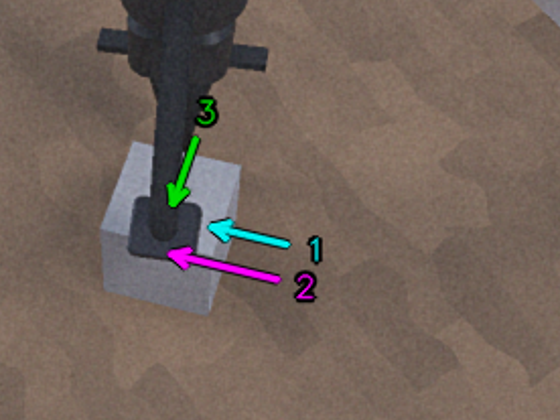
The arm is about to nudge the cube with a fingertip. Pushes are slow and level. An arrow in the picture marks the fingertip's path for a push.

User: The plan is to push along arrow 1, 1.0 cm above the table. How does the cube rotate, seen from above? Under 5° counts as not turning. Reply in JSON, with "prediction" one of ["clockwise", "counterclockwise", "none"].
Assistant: {"prediction": "counterclockwise"}
